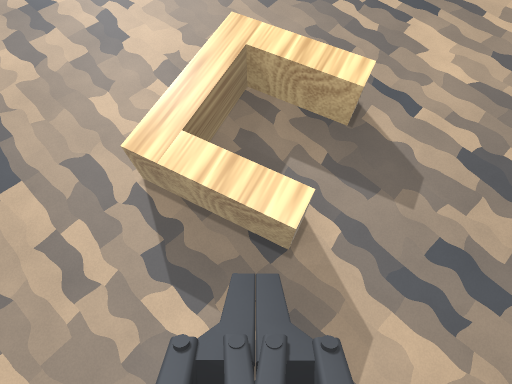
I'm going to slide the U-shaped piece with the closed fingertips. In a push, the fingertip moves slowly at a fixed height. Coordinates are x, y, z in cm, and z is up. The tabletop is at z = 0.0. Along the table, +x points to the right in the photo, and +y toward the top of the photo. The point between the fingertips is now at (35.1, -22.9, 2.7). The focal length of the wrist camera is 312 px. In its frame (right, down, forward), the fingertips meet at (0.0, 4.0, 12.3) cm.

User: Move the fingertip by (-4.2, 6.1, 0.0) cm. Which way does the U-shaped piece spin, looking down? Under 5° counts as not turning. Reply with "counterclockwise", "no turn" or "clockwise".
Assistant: clockwise
